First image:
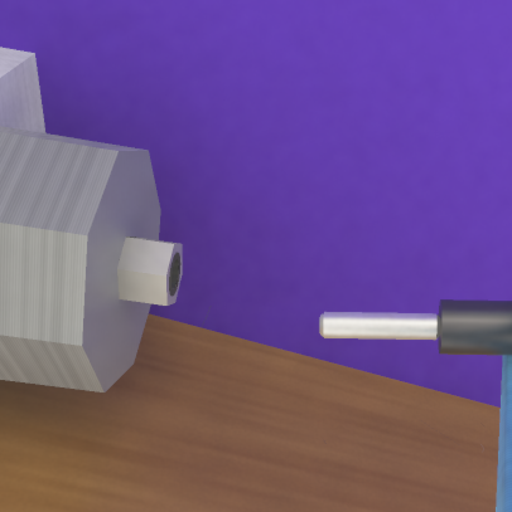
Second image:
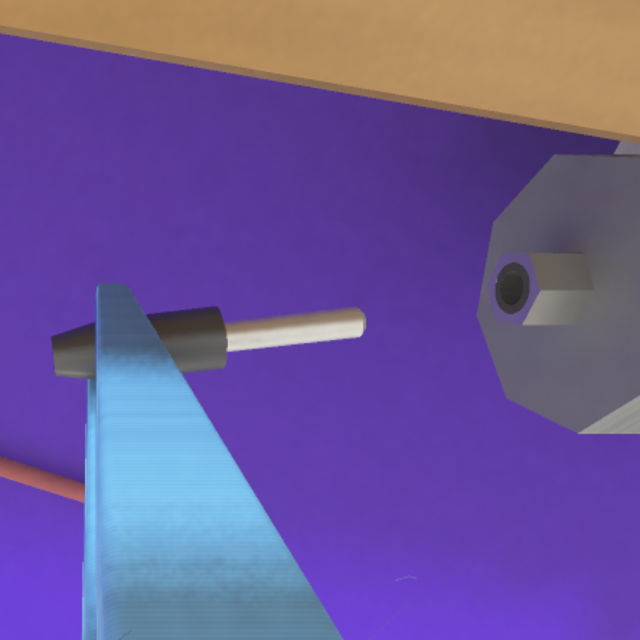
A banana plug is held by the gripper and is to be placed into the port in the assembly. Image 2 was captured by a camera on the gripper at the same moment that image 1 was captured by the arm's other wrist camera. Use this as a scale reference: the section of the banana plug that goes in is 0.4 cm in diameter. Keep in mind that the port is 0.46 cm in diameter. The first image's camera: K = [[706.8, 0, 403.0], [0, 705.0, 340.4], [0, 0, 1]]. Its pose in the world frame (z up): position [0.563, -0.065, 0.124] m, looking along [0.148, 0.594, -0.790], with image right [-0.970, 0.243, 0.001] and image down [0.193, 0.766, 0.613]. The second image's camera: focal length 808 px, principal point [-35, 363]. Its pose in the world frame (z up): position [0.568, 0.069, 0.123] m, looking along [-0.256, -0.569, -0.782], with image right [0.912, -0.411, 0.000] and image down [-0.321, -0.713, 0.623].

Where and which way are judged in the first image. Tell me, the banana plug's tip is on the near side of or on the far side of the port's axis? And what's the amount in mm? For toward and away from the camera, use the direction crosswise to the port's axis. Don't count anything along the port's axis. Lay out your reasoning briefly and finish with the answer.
The first image: tip at [320, 324], port at [174, 274]
The second image: tip at [361, 321], port at [512, 288]
Let g be the gap along the axis, d the offset away from the first image's camera, and s the offset downward in the first image
s ≈ 4.5 mm
In the first image it looks 21.5 mm out along the axis: 0.98 g + 0.21 d = 21.5
In the second image it looks 4.2 mm across the axis (down is positive): -0.93 d - 0.36 s = 4.2
Solving: g = 23.3 mm, d = -6.3 mm
=> 6.3 mm to the near side
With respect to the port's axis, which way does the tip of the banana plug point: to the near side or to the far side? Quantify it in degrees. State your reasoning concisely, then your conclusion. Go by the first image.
If it were straight, the banana plug would be seen about 89° from end-on
It's seen about 85° from end-on
Its rear end leans 89 - 85 = 4° to the near side, so its tip points to the far side
=> 4° to the far side
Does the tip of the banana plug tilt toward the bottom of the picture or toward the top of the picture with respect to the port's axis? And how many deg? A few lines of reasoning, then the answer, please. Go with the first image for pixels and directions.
Tip at [320, 324]
20 mm back along its center line: [453, 327]
If it were straight, that would be at [450, 343]
The difference has a component of 16.4 px toward the top of the picture
At about 6.56 px/mm, that's 16.4 / 6.56 = 2.5 mm
Its rear end leans asin(2.5 / 20) = 7° that way, so its tip points toward the bottom of the picture
=> 7° down
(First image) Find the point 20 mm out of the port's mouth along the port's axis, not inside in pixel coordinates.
[303, 293]
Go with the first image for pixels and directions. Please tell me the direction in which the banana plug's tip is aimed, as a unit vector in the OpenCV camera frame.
[-1.00, -0.02, -0.02]
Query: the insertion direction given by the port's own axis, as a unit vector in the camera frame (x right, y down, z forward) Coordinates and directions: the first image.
[-0.98, -0.14, -0.11]
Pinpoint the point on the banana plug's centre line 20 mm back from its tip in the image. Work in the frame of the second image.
[203, 339]
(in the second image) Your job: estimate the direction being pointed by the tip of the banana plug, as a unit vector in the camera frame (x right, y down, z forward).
[0.99, -0.11, -0.10]
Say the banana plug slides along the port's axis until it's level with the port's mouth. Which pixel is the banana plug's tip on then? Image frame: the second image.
[543, 321]
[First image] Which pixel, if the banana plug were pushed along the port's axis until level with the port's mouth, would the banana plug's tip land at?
[161, 302]
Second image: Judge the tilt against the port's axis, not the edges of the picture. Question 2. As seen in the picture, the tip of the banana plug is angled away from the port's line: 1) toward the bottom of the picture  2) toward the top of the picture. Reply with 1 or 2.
2
